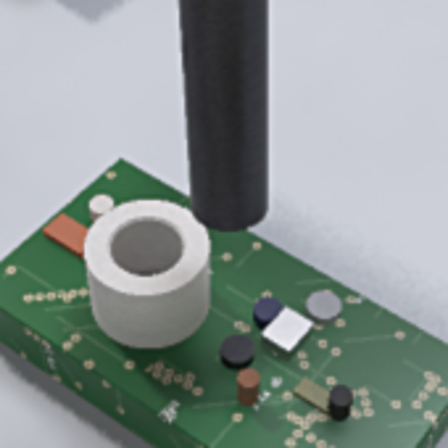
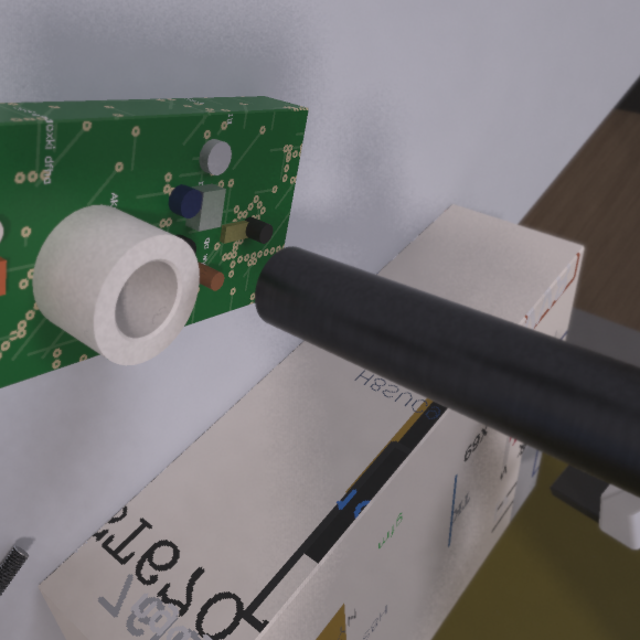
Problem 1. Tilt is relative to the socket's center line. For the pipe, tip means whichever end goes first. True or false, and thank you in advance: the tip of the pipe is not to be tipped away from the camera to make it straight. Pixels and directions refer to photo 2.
True
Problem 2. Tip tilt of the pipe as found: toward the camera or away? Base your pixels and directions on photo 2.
As found, the tip is tilted 8° away from the camera.
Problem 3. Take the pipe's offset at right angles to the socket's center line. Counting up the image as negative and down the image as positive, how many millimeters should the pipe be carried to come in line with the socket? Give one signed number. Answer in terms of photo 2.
+11.9 mm
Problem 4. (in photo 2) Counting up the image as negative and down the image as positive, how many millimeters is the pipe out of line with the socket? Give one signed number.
-11.9 mm
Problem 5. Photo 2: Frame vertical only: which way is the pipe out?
Toward the top
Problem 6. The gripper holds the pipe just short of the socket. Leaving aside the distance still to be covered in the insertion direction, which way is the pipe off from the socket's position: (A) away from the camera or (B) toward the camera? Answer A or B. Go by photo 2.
A
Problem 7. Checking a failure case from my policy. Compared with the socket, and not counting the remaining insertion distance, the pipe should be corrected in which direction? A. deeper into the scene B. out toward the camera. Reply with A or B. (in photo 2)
B
